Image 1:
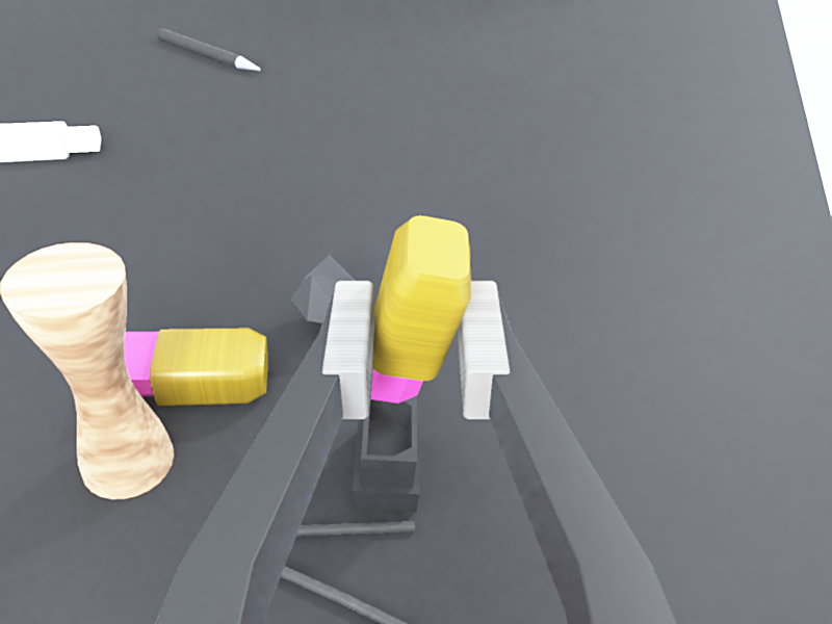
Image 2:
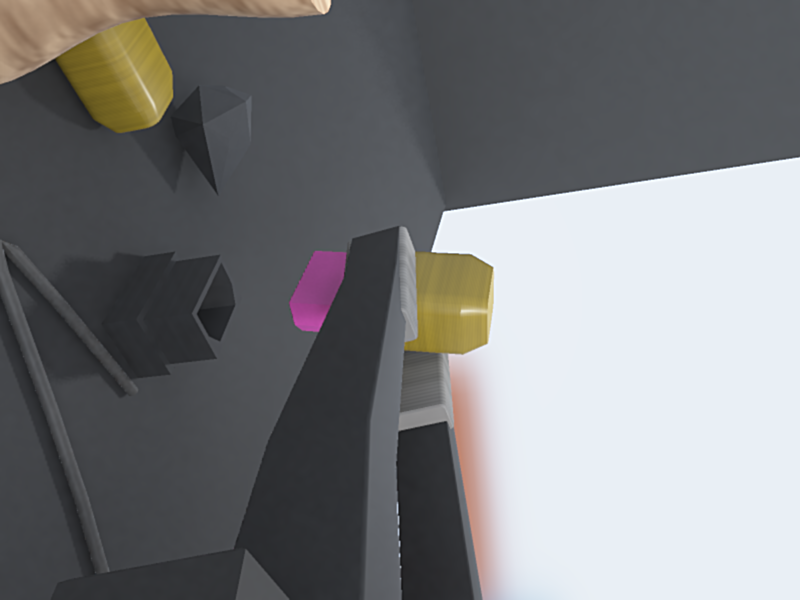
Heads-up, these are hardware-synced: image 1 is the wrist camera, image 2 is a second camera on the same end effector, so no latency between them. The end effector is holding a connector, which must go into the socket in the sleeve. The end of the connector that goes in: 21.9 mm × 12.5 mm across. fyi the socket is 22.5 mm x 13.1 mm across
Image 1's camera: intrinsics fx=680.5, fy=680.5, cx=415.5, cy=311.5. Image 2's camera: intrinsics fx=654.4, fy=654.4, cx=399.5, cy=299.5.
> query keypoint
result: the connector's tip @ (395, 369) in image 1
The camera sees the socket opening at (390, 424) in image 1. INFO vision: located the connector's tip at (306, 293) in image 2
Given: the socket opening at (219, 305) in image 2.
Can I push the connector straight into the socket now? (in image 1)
No. Swing the connector's tail end 8° left and 7° away from the camera, pivoting on its tip. Then guide it straight in.
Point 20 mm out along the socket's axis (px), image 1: (394, 381)
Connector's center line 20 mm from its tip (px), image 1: (410, 325)
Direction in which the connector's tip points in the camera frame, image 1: [-0.22, 0.62, 0.75]
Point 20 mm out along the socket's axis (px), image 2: (286, 296)
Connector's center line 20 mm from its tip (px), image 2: (378, 298)
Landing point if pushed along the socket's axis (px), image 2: (218, 305)
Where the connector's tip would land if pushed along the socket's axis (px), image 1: (390, 425)
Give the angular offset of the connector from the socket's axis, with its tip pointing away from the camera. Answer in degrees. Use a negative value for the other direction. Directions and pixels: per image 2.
1
